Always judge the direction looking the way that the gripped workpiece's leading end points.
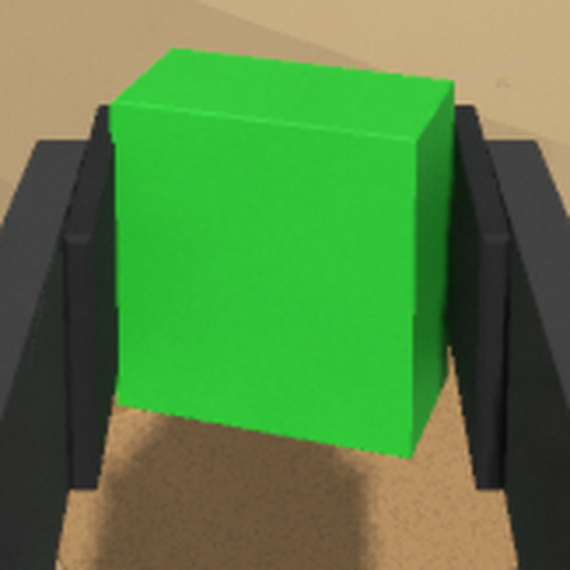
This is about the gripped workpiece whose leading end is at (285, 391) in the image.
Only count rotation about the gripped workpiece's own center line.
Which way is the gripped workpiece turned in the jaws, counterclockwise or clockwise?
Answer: clockwise
